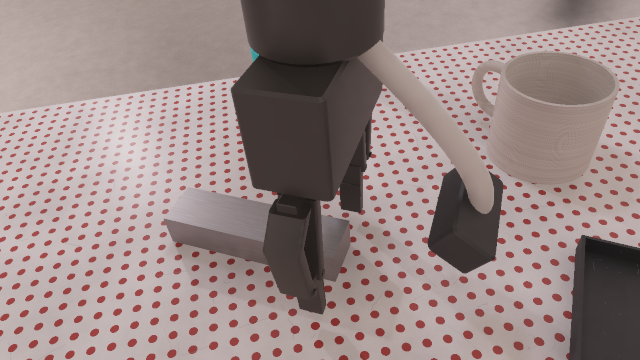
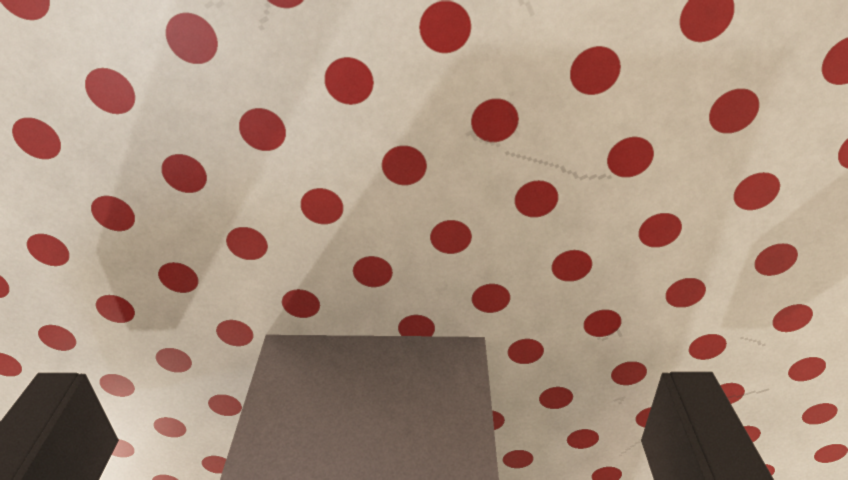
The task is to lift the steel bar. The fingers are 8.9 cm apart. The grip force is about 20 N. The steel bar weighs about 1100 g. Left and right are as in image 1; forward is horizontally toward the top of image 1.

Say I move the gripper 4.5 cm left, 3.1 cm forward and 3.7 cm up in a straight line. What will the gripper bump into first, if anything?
Nothing
